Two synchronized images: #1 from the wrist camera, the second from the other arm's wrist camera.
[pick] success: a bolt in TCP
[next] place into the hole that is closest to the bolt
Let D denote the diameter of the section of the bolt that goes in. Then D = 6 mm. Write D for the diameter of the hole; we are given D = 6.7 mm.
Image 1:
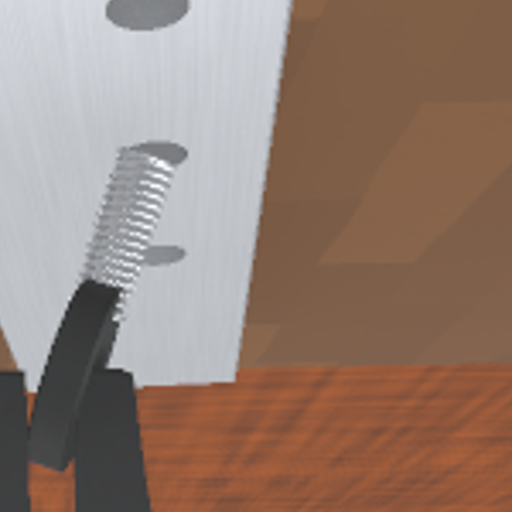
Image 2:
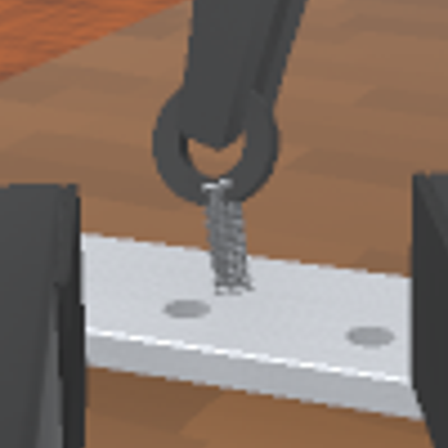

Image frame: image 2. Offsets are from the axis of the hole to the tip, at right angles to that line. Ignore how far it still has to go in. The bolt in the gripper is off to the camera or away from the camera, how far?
To the camera, 2.0 mm.
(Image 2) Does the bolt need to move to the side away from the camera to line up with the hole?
Yes
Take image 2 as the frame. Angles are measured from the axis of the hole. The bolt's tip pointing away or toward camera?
toward
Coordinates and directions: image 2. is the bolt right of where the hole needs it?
yes
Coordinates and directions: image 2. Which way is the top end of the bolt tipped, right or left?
It's tipped left.
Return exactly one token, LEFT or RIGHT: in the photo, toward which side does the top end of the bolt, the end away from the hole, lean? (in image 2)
LEFT
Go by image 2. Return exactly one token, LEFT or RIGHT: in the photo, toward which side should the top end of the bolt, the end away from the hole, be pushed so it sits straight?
RIGHT
